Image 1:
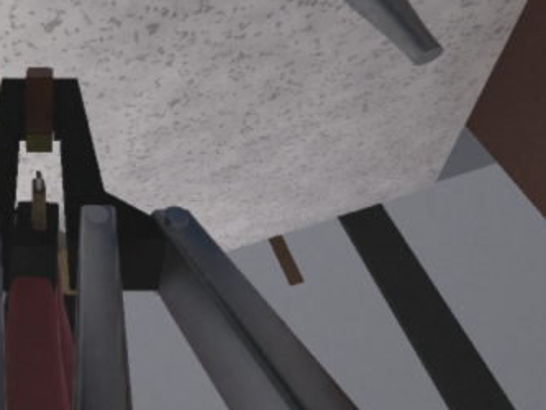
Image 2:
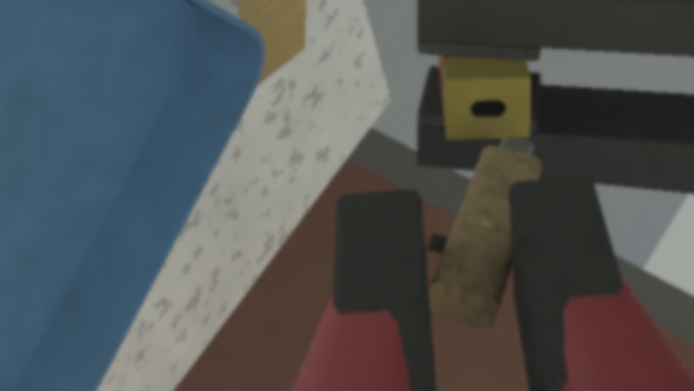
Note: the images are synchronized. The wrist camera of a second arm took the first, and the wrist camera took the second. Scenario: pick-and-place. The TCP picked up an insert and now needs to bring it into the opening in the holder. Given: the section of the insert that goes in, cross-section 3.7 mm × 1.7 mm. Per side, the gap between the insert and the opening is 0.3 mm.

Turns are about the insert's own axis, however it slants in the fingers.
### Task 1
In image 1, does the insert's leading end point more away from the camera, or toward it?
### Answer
Toward
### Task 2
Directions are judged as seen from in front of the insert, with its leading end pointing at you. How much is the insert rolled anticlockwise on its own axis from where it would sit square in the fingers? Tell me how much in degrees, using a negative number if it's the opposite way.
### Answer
12
